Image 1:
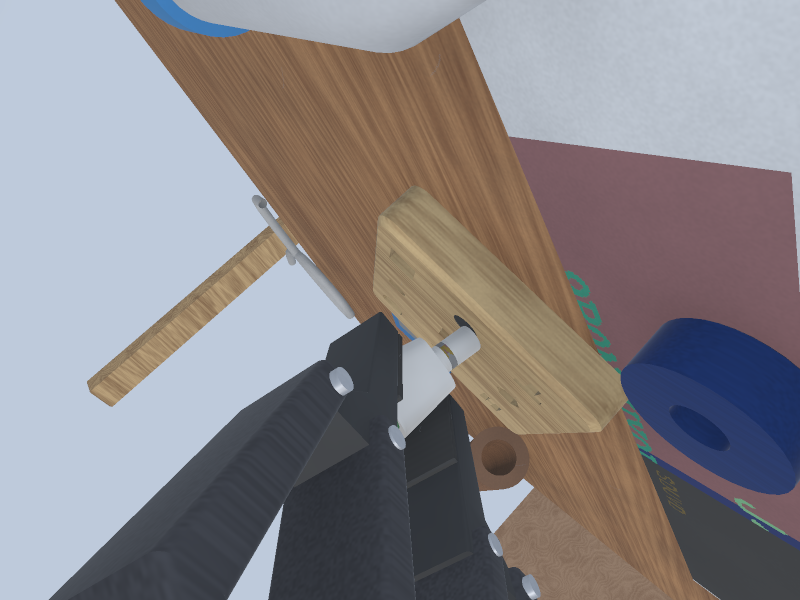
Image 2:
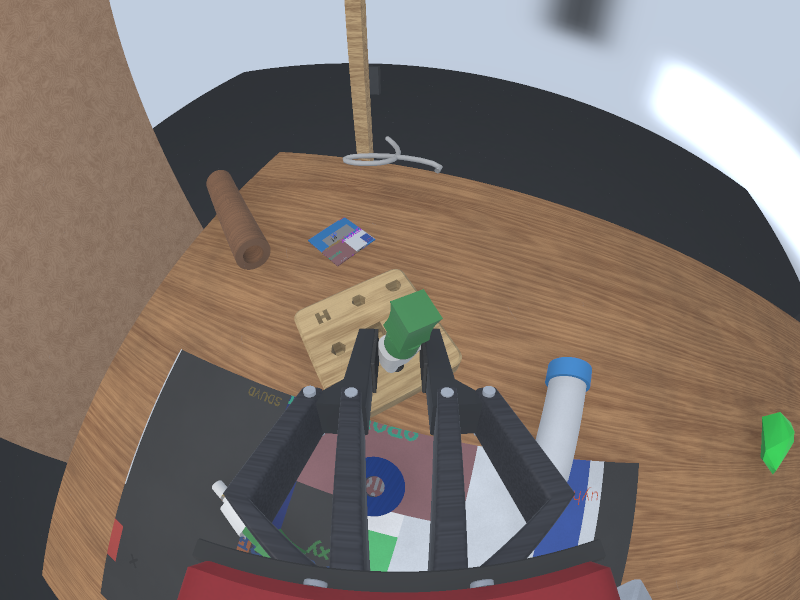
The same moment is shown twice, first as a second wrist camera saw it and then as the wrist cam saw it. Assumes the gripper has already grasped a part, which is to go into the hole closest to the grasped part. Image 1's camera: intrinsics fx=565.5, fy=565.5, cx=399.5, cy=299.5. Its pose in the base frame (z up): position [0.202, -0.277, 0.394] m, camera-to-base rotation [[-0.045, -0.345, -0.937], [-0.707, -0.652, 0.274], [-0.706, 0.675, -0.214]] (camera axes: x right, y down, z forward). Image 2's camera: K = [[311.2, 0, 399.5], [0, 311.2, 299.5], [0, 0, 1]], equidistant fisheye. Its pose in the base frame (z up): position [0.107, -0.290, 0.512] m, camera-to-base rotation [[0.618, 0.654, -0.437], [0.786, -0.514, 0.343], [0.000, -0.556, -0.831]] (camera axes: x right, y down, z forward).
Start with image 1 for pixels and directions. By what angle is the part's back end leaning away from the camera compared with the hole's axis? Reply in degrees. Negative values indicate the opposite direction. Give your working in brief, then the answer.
If it were straight, the part would be seen about 75° from end-on
It's seen about 69° from end-on
Its back end leans 75 - 69 = 6° nearer to the camera, so its tip points further from the camera
So: -6
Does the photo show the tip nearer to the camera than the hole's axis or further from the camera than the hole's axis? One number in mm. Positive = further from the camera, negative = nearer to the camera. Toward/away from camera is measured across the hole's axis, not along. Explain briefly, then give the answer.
Image 1: tip at (471, 337), hole at (465, 326)
Image 2: tip at (390, 366), hole at (396, 365)
Let g be the gap along the axis, d the offset away from image 1's camera, and s the offset to the right in image 1
s ≈ 3.3 mm
In image 1 it looks 1.0 mm out along the axis: 0.97 g + 0.26 d = 1.0
In image 2 it looks -0.7 mm out along the axis: 0.37 g + 0.82 d - 0.43 s = -0.7
Solving: g = 0.9 mm, d = 0.5 mm
So: +0.5
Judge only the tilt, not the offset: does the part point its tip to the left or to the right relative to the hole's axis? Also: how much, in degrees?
right, 9 deg
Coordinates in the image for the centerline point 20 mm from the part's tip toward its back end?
(413, 379)
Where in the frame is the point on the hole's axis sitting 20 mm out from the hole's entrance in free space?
(413, 378)
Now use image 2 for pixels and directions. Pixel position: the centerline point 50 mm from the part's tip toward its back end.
(410, 323)
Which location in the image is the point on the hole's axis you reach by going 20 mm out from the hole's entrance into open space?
(396, 349)
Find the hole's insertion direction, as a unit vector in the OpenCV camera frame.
[0.00, 0.56, 0.83]
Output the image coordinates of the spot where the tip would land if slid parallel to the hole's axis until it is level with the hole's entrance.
(390, 366)
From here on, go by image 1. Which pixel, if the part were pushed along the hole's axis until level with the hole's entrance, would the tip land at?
(473, 335)
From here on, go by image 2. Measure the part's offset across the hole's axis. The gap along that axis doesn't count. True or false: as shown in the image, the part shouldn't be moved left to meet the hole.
True
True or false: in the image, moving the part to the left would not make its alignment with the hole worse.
False
